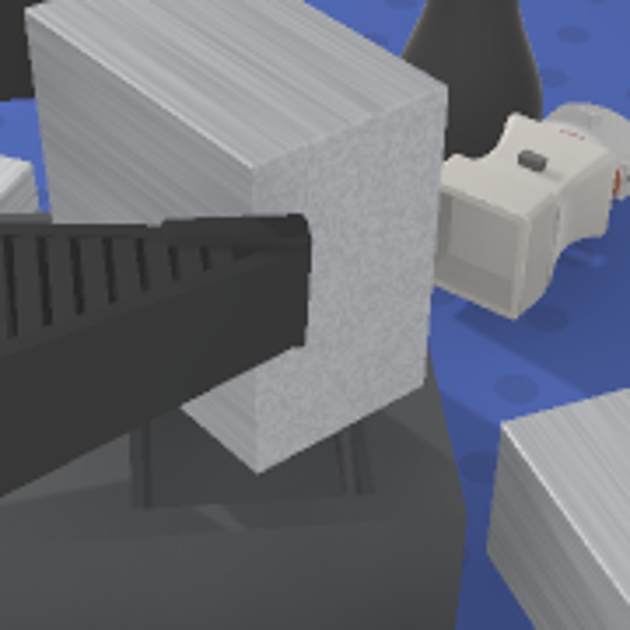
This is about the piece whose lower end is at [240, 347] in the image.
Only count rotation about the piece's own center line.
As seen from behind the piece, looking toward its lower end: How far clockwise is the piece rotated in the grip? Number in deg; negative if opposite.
-30
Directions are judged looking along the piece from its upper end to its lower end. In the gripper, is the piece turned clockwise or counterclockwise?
Counterclockwise
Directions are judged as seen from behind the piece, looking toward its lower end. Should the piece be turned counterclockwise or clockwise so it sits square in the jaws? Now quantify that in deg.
Clockwise, 30°
